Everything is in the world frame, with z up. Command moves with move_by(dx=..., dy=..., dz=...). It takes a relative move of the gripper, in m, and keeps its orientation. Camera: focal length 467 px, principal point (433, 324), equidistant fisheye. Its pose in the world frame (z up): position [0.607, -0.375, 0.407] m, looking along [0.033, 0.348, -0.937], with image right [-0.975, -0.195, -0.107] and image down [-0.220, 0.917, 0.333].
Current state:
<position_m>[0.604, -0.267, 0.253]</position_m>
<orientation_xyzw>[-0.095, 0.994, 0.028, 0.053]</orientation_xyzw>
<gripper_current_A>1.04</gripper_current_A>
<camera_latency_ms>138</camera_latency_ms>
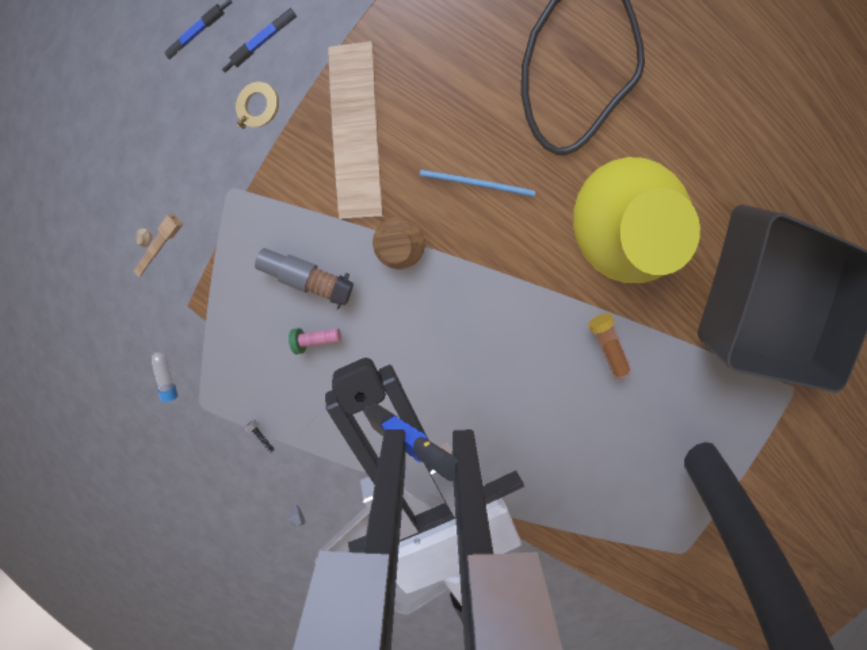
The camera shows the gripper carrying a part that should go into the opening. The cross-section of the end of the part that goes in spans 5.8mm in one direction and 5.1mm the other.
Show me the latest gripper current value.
1.04 A
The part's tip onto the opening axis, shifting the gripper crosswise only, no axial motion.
move_by(dx=0.004, dy=-0.002, dz=0.001)
